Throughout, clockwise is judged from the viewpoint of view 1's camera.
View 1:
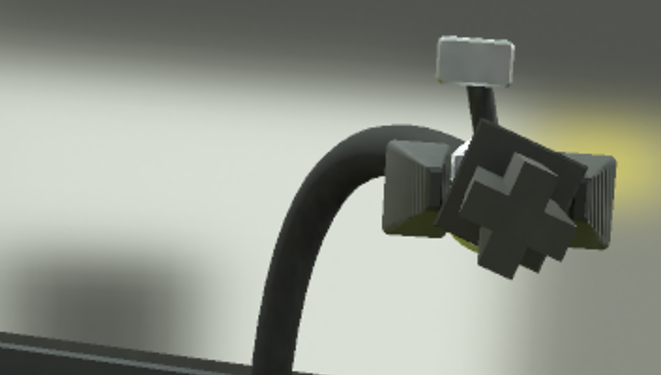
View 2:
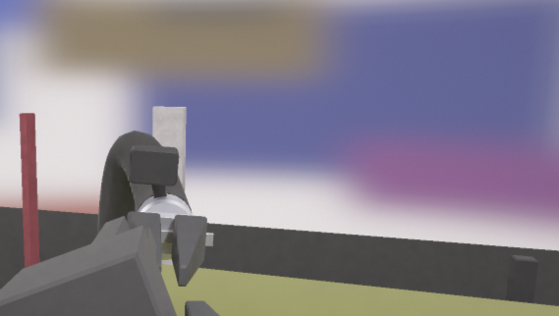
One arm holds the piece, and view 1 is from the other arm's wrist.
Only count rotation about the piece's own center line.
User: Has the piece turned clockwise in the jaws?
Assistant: Yes
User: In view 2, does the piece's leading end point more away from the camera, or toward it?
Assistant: Away
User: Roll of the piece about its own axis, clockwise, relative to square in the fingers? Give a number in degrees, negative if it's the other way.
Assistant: +20
